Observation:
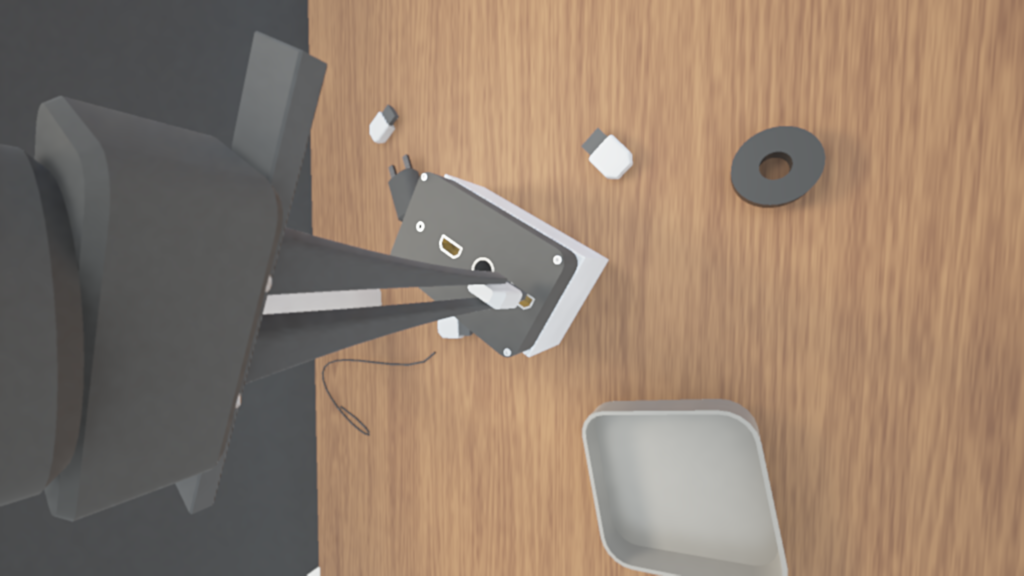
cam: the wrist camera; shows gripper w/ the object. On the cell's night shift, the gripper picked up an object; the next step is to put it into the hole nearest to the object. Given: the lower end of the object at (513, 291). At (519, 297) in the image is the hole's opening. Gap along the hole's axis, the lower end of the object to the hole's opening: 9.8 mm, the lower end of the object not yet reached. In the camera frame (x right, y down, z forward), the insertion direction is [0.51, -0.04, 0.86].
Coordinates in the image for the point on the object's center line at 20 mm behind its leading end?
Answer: (497, 291)

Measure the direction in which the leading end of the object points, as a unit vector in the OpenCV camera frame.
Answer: [0.46, 0.02, 0.89]

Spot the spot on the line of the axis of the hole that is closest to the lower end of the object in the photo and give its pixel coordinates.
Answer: (511, 298)

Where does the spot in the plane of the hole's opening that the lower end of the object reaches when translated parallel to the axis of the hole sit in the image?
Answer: (521, 290)

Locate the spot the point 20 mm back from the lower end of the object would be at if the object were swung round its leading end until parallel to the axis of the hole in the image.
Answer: (496, 293)

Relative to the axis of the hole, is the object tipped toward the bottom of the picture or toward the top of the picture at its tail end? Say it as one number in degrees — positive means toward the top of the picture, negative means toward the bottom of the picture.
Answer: +3

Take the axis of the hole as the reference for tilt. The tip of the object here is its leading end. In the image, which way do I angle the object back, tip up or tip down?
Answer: Tip up

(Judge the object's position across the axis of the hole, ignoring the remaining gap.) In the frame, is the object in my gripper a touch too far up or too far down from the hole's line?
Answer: up

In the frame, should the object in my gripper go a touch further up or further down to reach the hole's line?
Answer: down

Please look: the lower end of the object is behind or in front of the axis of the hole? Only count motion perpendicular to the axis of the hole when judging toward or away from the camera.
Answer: in front

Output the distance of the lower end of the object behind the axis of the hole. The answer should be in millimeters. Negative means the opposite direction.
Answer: -2

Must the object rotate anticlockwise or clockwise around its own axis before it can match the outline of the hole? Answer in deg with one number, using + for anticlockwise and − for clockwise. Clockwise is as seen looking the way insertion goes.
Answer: -2

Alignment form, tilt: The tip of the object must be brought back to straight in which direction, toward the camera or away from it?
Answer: The tip must be brought back 3° toward the camera.

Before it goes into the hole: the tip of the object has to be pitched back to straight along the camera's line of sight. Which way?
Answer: Toward the lens
